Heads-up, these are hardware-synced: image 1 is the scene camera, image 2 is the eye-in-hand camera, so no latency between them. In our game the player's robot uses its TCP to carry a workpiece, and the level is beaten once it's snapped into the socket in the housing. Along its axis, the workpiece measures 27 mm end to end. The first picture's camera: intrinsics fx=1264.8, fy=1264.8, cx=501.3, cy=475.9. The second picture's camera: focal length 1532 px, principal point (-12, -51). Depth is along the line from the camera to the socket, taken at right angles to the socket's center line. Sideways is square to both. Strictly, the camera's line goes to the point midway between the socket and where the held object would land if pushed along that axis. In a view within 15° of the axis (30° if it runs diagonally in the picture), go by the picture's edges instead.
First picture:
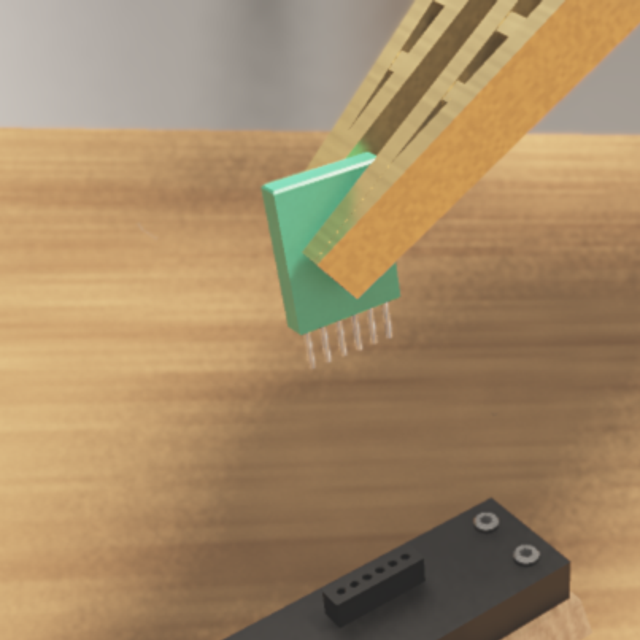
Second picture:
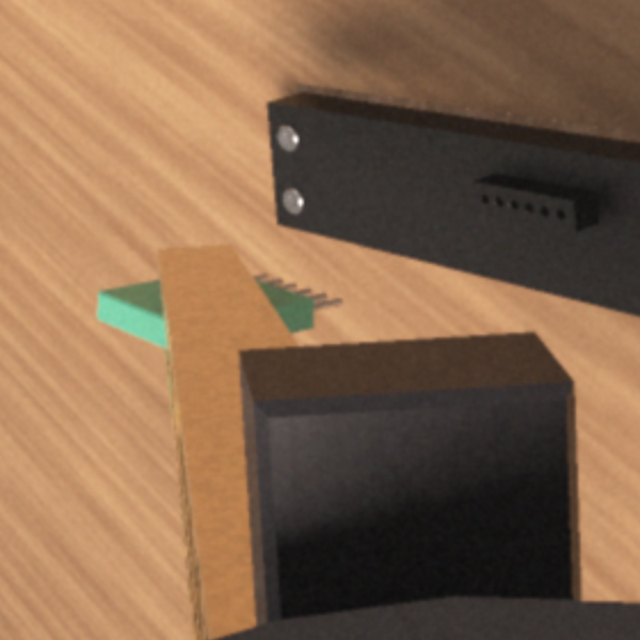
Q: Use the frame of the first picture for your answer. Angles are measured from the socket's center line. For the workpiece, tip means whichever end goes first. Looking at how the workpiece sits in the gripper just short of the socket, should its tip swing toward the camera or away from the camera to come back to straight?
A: Its tip should swing 6° away from the camera.
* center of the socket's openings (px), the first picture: (373, 573)
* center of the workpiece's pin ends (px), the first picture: (351, 351)
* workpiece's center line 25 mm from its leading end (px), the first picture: (324, 182)
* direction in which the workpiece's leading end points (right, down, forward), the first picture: [0.08, 0.82, 0.56]
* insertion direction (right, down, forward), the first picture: [0.01, 0.77, 0.64]
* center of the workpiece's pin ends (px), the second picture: (302, 289)
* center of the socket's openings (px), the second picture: (521, 206)
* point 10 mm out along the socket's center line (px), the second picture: (475, 224)
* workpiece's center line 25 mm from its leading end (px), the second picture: (150, 321)
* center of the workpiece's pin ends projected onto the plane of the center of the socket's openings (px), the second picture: (520, 206)
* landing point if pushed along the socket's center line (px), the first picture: (373, 573)

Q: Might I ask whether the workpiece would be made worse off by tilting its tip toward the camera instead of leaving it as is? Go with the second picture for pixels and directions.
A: No
